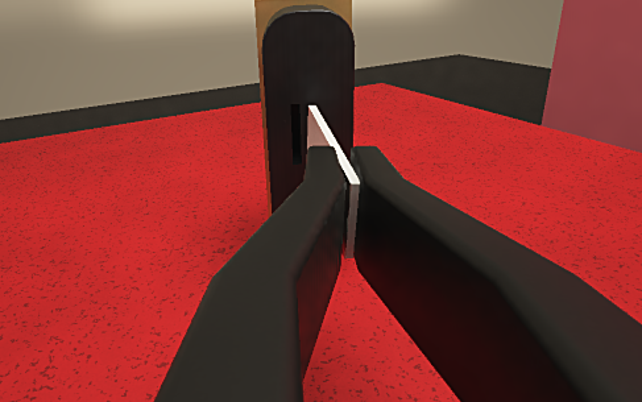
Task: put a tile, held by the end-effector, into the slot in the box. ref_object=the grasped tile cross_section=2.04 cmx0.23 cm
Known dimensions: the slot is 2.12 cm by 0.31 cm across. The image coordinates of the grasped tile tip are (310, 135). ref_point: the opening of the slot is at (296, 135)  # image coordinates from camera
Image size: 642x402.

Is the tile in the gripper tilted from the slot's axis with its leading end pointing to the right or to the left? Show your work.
Leading end at (310, 135)
50 mm back along its center line: (345, 208)
If it were straight, that would be at (322, 197)
The difference has a component of 21.0 px to the right
At about 4.16 px/mm, that's 21.0 / 4.16 = 5.0 mm
Its back end leans asin(5.0 / 50) = 6° that way, so its leading end points to the left
Answer: Left
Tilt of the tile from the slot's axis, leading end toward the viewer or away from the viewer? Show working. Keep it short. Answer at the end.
Leading end at (310, 135)
50 mm back along its center line: (345, 208)
If it were straight, that would be at (322, 197)
The difference has a component of 14.5 px away from the viewer
At about 3.73 px/mm, that's 14.5 / 3.73 = 3.9 mm
Its back end leans asin(3.9 / 50) = 4° that way, so its leading end points toward the viewer
Answer: Toward
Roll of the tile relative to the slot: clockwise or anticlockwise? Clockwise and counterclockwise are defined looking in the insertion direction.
Clockwise
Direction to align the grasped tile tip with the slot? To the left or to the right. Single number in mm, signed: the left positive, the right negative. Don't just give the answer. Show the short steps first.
Leading end at (310, 135), slot at (296, 135)
Gap along the axis ≈ 2.8 mm
Pushed straight in, it lands at (310, 132)
Its miss has a component of 14.2 px to the right
Scale that way ≈ 2.96 px/mm
Offset = 14.2 / 2.96 = 4.8 mm
Answer: 4.8
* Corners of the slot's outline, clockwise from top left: (290, 104), (299, 103), (301, 164), (292, 164)
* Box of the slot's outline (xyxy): [290, 103, 301, 164]
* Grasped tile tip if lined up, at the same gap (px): (296, 137)
